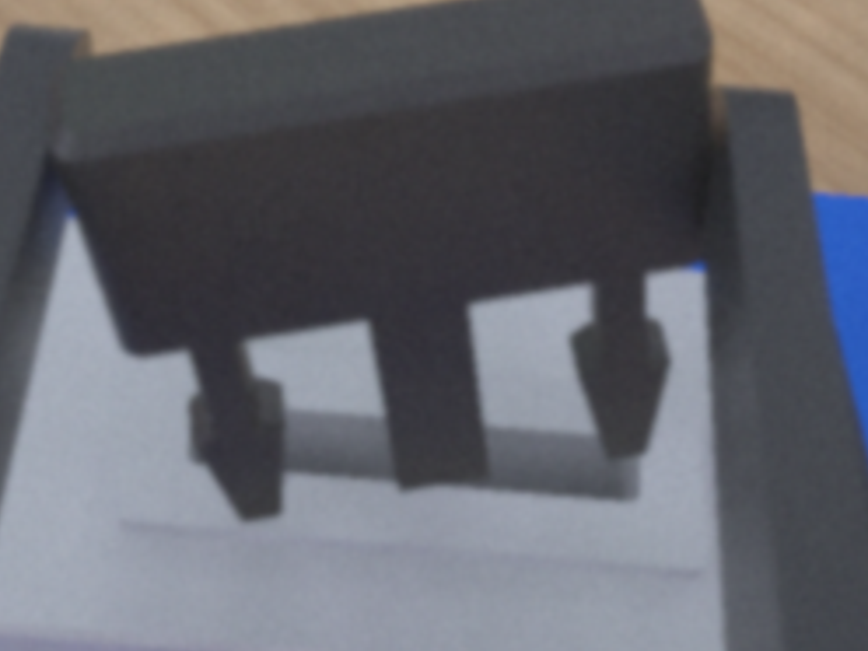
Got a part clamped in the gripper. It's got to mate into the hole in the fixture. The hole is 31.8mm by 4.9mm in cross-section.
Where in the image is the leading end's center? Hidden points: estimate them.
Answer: [441, 461]

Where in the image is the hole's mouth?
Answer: [415, 451]

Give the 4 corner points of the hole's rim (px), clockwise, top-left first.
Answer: [195, 400], [639, 438], [641, 503], [185, 464]

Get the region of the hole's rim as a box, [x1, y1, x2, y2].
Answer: [185, 400, 641, 503]

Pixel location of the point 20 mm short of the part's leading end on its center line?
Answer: [414, 288]

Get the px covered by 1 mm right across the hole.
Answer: 14.2

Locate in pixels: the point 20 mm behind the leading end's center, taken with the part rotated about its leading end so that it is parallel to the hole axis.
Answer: [465, 291]

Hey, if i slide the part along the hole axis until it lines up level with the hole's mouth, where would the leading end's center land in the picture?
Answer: [436, 495]

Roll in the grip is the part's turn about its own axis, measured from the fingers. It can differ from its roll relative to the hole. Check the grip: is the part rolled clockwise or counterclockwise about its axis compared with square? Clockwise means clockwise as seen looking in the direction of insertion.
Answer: counterclockwise

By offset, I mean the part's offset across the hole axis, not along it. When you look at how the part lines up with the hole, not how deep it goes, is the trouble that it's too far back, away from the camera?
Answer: No

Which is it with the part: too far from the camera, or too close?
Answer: Too close to the camera, 3 mm.

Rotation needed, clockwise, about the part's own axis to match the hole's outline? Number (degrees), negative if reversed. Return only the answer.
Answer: 11

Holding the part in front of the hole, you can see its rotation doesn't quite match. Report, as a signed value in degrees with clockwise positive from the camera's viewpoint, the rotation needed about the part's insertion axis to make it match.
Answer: +11 degrees
